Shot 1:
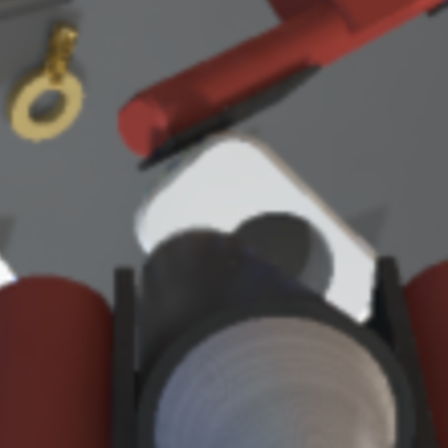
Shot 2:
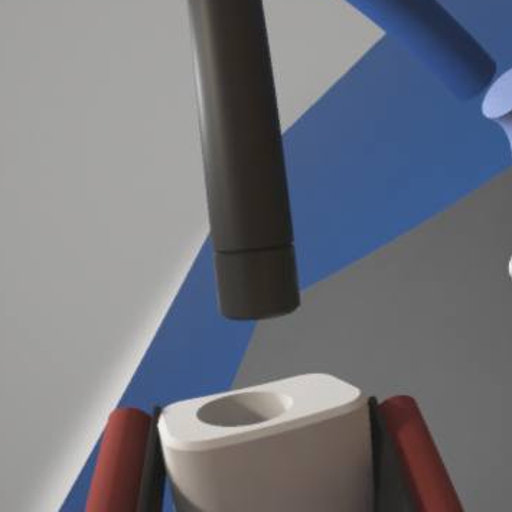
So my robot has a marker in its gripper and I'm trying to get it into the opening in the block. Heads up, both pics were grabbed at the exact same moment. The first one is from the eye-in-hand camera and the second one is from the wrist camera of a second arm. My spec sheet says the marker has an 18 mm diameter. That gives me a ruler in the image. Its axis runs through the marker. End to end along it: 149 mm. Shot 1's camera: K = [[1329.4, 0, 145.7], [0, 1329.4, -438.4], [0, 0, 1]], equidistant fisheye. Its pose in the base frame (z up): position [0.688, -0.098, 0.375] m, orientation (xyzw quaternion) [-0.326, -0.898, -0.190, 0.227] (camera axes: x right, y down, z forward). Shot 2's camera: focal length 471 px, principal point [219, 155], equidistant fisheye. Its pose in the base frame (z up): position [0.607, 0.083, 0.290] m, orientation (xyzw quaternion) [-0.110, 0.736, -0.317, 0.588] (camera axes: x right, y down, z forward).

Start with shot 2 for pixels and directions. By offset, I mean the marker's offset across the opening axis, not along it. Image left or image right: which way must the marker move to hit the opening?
Image left

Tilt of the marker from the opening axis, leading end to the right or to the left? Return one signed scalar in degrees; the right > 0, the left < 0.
-2

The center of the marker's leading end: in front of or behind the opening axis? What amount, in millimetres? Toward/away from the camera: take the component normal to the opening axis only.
Behind, 11 mm

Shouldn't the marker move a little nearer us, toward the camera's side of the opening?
Yes

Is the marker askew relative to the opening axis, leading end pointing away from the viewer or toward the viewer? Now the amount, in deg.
Away, 2 deg

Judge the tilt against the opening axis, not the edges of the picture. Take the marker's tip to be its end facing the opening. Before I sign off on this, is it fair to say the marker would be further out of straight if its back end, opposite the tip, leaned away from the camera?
No

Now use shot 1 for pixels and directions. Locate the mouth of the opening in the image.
[275, 267]

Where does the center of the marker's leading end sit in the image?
[199, 282]

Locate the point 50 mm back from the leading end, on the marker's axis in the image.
[217, 316]

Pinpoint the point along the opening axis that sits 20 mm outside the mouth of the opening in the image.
[286, 282]

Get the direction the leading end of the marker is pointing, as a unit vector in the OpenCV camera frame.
[0.00, 0.44, 0.90]

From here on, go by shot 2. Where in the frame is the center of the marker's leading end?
[260, 312]

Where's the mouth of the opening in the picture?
[244, 407]

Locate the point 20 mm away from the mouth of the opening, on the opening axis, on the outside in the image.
[230, 314]

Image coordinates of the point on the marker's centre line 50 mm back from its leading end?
[235, 90]

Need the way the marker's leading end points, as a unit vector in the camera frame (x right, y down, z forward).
[0.11, 0.98, -0.14]

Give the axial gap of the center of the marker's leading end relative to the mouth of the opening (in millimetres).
18 mm

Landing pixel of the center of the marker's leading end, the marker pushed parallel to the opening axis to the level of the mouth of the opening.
[270, 386]

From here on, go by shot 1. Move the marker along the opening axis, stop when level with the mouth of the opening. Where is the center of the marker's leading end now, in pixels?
[196, 268]

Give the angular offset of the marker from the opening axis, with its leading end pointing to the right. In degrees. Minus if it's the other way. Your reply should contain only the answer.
-1
